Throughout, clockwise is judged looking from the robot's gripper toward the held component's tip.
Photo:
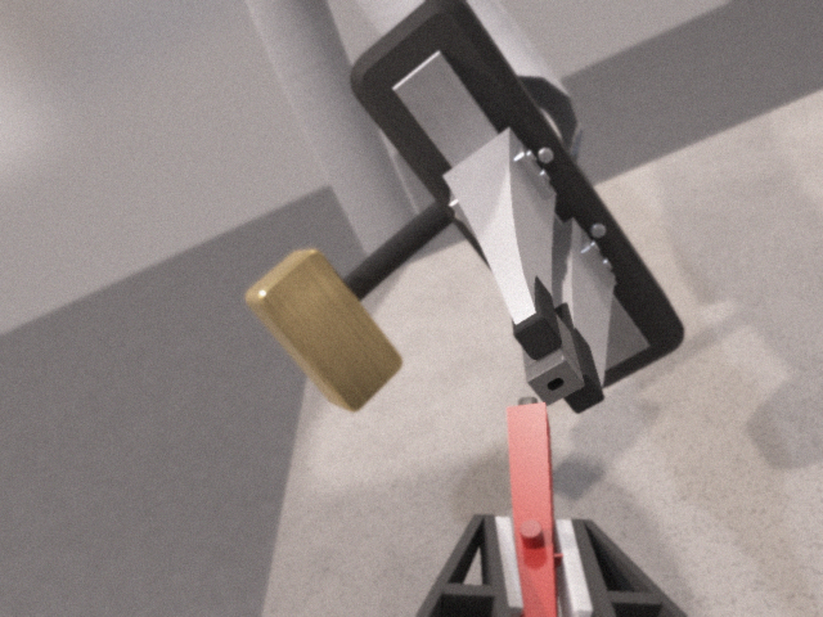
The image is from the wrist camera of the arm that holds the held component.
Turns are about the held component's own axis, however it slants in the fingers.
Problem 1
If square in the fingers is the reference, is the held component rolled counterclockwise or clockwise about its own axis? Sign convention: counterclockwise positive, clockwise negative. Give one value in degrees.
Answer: 17.0
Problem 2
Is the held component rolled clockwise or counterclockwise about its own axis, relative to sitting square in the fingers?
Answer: Counterclockwise
